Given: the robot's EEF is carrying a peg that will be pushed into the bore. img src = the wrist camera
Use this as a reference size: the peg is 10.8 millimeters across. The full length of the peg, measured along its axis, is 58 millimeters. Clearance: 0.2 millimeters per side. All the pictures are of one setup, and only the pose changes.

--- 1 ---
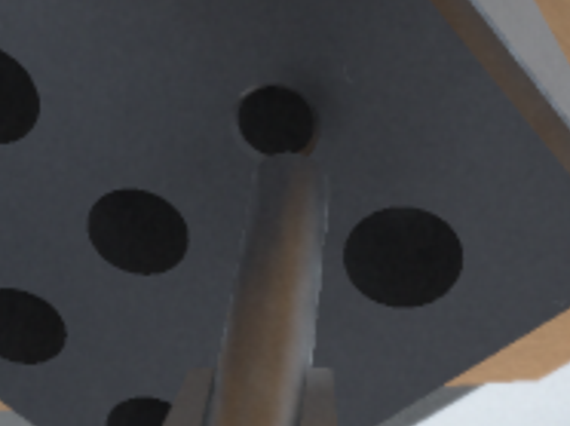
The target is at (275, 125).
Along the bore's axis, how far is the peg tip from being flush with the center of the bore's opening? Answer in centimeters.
1.2 cm

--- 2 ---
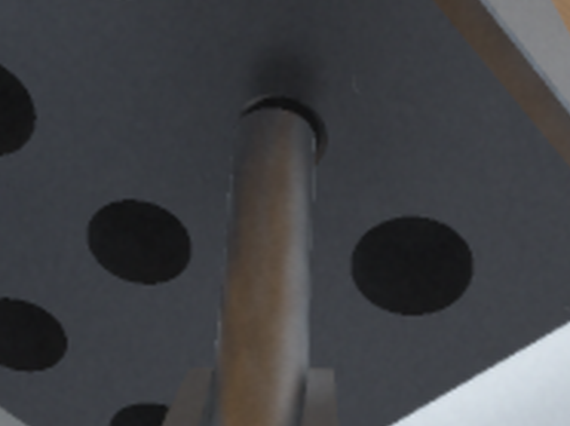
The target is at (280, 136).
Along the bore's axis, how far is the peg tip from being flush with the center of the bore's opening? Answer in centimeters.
0.7 cm

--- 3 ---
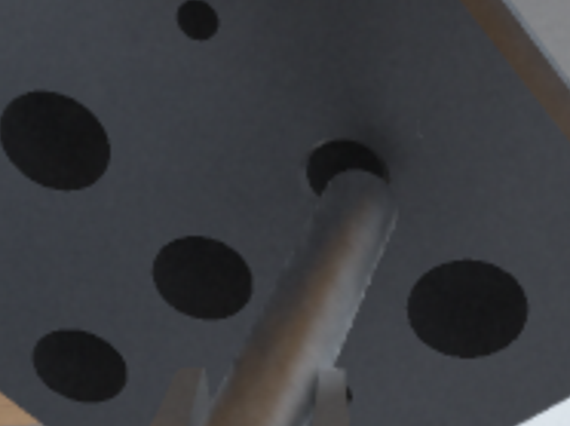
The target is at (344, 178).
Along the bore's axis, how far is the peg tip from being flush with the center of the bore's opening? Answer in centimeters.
0.6 cm

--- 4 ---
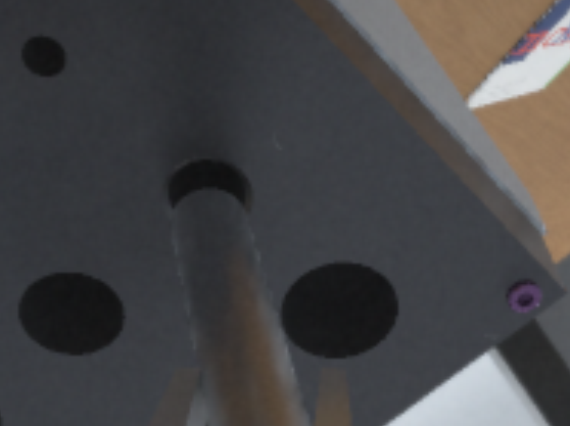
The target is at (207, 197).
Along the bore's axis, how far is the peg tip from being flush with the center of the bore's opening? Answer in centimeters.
0.7 cm

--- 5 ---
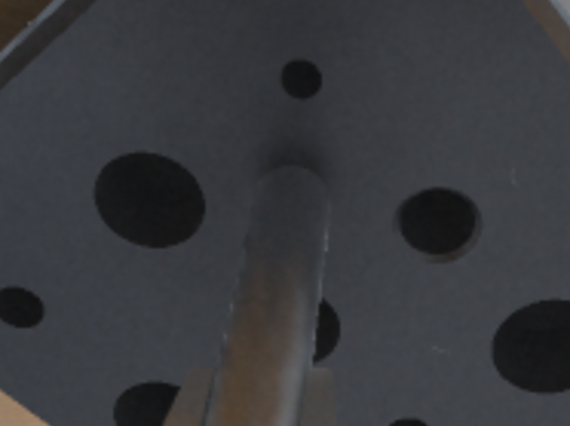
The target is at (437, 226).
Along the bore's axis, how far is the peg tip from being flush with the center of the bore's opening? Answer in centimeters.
0.3 cm

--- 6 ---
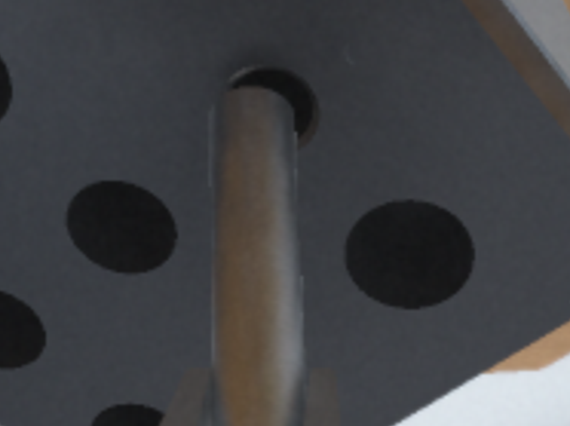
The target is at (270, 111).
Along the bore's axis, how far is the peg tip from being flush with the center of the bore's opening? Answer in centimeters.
0.3 cm

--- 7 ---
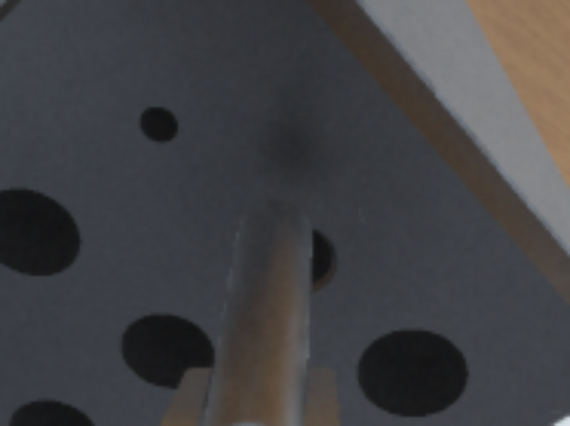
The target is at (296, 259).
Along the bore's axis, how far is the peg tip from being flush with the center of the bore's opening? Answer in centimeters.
1.2 cm

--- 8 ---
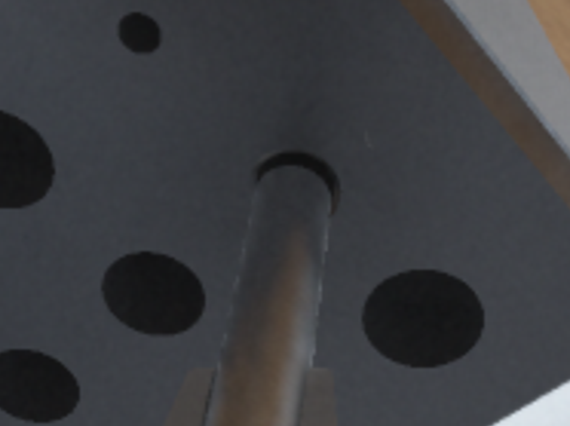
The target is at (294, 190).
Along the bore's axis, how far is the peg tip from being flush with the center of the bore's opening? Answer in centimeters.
0.3 cm
